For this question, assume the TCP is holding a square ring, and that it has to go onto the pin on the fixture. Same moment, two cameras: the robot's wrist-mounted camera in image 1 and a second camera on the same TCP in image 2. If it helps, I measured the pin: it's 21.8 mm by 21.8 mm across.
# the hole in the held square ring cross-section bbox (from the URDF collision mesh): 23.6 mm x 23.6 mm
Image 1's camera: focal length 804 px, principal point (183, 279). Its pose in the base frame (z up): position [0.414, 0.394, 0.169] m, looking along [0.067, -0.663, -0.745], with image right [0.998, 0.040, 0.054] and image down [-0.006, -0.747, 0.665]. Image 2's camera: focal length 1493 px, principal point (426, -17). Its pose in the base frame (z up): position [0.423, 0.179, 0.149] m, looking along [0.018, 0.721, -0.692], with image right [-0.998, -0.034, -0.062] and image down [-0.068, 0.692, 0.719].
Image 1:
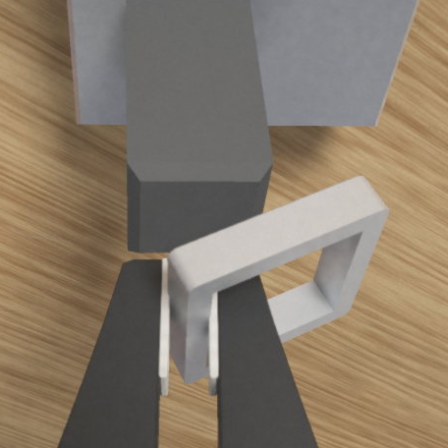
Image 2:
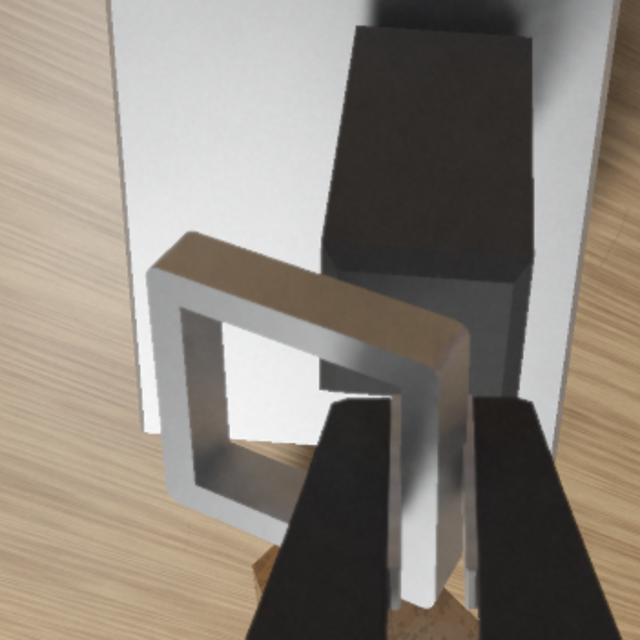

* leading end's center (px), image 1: (258, 269)
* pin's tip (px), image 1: (196, 219)
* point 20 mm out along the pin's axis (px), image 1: (203, 327)
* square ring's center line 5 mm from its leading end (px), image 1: (274, 294)
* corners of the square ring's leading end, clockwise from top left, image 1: (166, 250), (365, 171), (328, 283), (166, 352)
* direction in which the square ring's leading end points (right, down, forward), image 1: [-0.44, -0.78, 0.45]
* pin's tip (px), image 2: (421, 339)
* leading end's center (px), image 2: (325, 395)
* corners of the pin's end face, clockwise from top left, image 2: (337, 270), (513, 283), (500, 404), (335, 392)
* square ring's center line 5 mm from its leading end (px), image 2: (299, 428)
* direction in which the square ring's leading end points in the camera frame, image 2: [0.44, -0.42, 0.79]
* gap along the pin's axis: 9.1 mm
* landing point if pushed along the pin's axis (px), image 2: (334, 327)
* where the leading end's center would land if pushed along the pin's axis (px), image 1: (252, 222)
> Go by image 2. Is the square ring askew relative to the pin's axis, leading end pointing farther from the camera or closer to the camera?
farther
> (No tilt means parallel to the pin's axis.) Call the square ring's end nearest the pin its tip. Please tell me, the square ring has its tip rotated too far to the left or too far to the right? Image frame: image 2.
Too far to the right.
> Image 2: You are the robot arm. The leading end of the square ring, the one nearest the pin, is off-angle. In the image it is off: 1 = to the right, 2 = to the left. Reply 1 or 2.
1
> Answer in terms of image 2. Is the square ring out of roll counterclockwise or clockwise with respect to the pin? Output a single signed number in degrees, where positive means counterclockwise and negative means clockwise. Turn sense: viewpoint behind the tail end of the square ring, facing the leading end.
+3
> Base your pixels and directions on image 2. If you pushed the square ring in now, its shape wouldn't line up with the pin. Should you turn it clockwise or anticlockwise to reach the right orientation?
Turn it clockwise.
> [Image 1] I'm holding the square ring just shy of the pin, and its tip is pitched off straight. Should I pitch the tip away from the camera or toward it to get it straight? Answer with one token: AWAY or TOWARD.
AWAY
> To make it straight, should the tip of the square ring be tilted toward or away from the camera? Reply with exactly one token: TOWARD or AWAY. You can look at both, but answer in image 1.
AWAY
